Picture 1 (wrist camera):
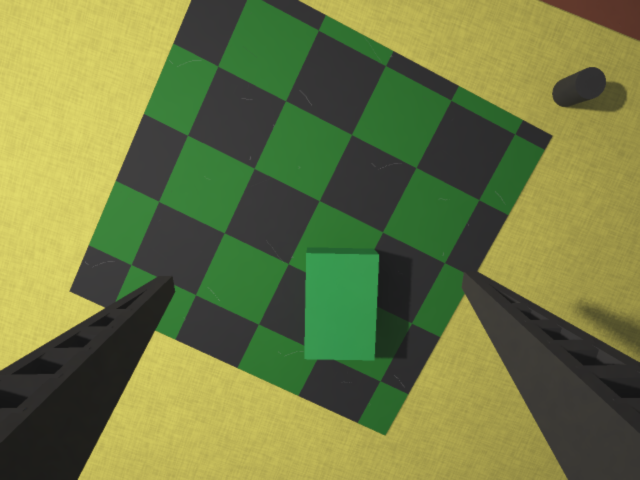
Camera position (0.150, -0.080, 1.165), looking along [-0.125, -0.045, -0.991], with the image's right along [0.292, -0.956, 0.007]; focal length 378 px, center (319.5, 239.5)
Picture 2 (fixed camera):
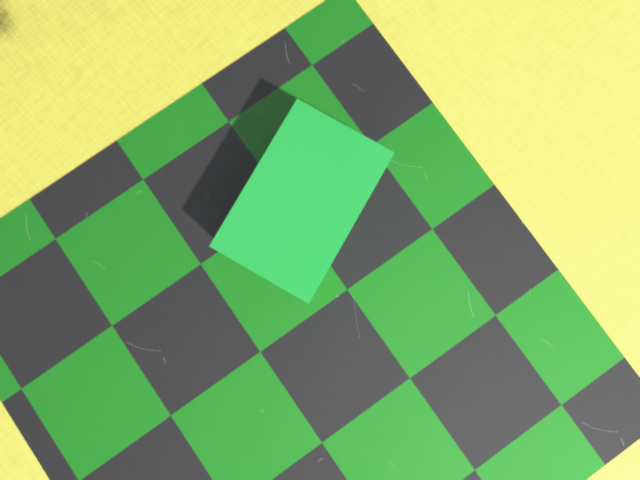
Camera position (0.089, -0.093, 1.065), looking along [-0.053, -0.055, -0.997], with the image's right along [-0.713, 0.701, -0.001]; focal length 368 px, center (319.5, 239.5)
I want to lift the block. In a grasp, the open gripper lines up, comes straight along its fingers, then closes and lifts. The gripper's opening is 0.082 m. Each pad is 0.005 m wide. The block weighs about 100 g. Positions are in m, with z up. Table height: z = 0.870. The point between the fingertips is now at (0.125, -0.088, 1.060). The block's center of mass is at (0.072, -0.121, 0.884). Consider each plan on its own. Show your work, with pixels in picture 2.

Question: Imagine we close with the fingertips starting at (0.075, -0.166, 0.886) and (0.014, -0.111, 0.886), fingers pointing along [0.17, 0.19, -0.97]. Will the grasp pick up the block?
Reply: Open fingertips: (237, 144) and (402, 135)
Their height above the table: 0.016 m
Way in: clear.
The fingers overlap it by 0.013 m from their tips.
They meet a corner or a slope.
That's too steep for friction to hold.
Answer: No.

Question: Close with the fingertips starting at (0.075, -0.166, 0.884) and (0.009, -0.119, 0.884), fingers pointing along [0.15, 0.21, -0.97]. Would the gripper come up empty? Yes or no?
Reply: Open fingertips: (237, 145) and (398, 120)
Their height above the table: 0.014 m
Way in: clear.
The fingers overlap it by 0.015 m from their tips.
They meet a corner or a slope.
That's too steep for friction to hold.
Answer: Yes

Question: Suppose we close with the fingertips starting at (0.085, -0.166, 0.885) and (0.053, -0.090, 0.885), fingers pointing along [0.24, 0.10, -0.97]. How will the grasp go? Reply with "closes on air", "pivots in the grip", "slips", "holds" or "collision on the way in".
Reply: Open fingertips: (223, 158) and (376, 219)
Their height above the table: 0.015 m
Way in: clear.
The fingers overlap it by 0.013 m from their tips.
Width at the pads: 0.052 m
Once gripped, the pads press on it about 5° from head-on.
Weight: about 100 g
Center of mass: (304, 204)
The pads can hold that.
Answer: holds

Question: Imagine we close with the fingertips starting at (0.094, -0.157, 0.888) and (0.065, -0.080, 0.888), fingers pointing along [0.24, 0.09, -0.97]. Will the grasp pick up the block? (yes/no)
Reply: Open fingertips: (221, 180) and (374, 251)
Their height above the table: 0.018 m
Way in: clear.
The fingers overlap it by 0.010 m from their tips.
Width at the pads: 0.052 m
Once gripped, the pads press on it about 5° from head-on.
Weight: about 100 g
Center of mass: (304, 204)
The pads can hold that.
Answer: yes
